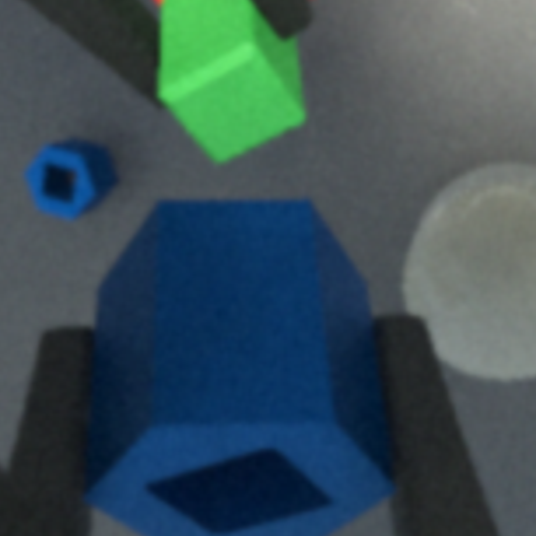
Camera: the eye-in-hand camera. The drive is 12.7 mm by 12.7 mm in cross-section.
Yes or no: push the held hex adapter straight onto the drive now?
No. Roll the held hex adapter 2 degrees counterclockwise, as seen from its rear end. Move the held hex adapter 0.9 mm right and 4.5 mm toward the camera. Then push it straight on.
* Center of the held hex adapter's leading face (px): (233, 282)
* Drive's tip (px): (233, 113)
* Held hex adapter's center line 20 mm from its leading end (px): (239, 448)
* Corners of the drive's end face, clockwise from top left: (168, 102), (249, 58), (296, 124), (219, 162)
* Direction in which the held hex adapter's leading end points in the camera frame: [-0.04, -0.83, 0.56]
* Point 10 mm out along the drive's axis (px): (236, 174)
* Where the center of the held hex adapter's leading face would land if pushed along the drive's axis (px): (227, 144)
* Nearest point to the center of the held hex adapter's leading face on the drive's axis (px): (240, 253)
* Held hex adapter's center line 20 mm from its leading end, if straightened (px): (239, 448)
